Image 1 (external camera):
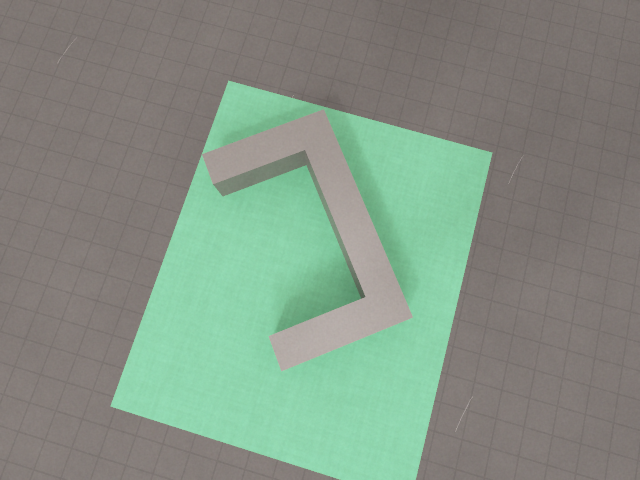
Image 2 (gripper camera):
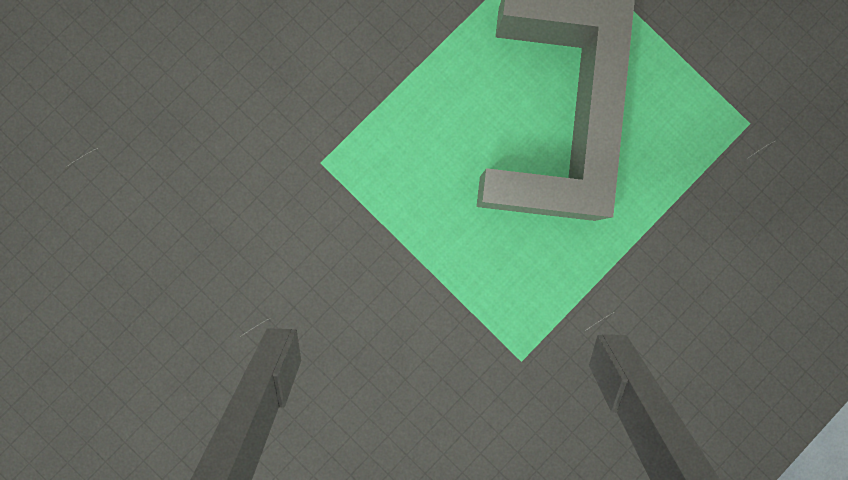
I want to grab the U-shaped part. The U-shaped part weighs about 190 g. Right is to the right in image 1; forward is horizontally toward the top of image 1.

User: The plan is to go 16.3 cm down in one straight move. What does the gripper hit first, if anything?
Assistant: Nothing
